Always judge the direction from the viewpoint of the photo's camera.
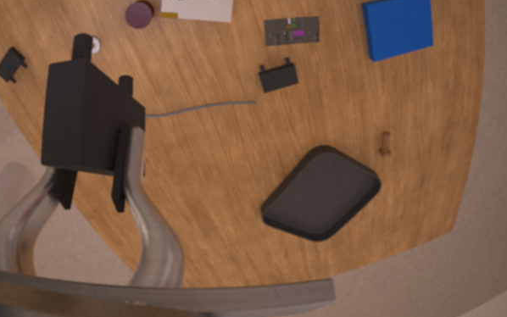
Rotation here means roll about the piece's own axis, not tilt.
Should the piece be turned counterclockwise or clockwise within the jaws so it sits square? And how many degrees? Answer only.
12° clockwise
